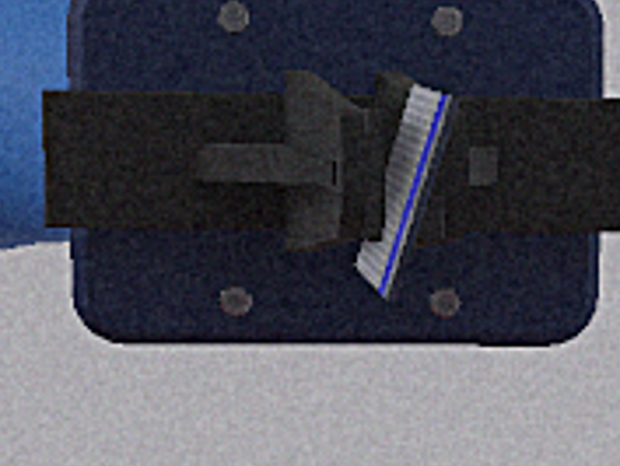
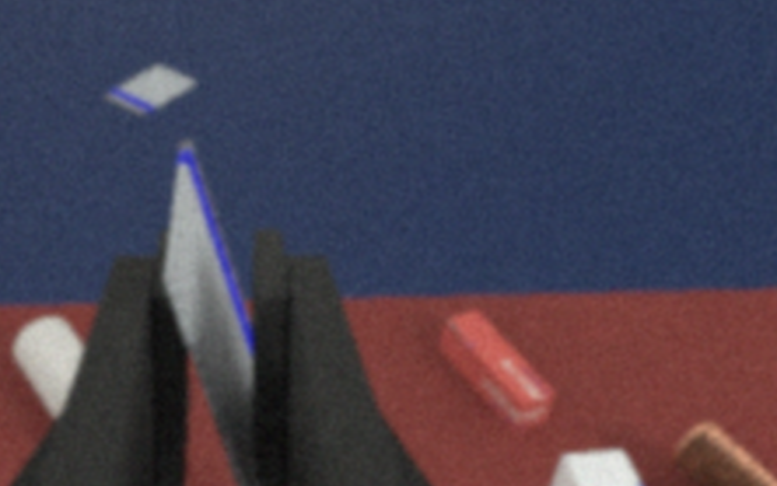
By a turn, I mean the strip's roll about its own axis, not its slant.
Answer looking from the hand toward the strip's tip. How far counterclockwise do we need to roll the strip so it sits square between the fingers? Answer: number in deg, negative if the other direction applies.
-17.5
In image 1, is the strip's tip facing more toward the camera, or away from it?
Toward
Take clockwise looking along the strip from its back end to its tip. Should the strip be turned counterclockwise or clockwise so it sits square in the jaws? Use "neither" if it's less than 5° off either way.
Clockwise
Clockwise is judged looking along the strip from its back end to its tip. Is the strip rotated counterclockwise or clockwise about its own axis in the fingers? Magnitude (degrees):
17.5° counterclockwise
